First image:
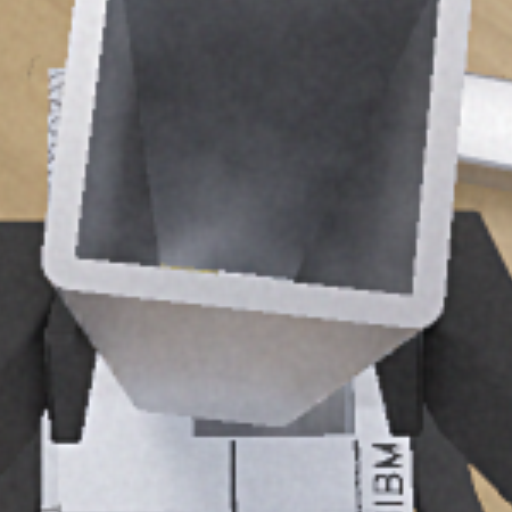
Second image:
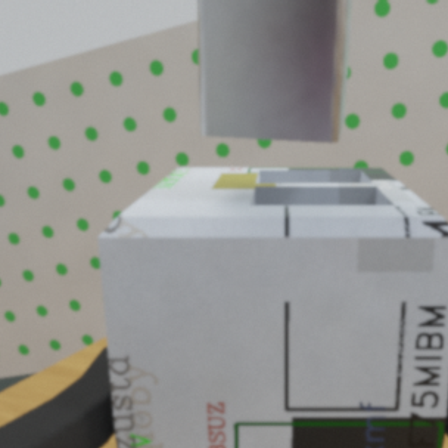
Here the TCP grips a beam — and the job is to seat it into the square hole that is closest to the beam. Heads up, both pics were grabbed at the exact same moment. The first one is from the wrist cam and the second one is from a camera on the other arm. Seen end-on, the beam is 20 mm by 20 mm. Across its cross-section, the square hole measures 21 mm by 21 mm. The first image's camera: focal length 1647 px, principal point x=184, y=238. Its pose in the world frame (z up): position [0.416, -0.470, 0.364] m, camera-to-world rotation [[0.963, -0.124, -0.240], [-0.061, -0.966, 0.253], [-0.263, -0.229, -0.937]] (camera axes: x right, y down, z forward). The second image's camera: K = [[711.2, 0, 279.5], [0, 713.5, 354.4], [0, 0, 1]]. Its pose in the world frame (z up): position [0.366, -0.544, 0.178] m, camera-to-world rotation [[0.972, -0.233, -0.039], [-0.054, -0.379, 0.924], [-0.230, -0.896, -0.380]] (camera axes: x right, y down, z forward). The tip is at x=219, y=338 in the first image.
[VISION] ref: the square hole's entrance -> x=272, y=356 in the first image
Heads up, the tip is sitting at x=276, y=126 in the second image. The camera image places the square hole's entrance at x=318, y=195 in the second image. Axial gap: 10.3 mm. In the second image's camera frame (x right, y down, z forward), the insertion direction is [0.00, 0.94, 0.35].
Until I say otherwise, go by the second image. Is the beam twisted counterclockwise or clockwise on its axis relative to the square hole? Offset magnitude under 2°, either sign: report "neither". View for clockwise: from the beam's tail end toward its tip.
Clockwise
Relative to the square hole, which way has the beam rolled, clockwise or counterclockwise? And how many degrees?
Clockwise, 7°
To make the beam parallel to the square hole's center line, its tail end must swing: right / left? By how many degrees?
Left, 2°
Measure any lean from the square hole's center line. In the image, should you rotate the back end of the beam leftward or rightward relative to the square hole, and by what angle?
Leftward, 2°
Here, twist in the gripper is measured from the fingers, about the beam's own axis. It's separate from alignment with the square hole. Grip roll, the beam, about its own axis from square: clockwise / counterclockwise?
Clockwise
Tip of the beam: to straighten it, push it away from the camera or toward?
Toward
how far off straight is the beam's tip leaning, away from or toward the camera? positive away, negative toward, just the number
+7°
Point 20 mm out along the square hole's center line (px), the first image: x=275, y=320
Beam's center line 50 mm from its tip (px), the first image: x=228, y=289
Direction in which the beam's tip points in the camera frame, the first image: [0.00, 0.15, 0.99]
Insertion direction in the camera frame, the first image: [0.03, 0.28, 0.96]
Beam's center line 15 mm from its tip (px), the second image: x=279, y=18
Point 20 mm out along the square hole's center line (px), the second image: x=321, y=58
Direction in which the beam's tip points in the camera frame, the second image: [-0.03, 0.88, 0.47]
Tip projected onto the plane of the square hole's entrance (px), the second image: x=276, y=194
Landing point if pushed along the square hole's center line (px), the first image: x=220, y=356
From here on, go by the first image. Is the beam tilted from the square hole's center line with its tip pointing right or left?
Left
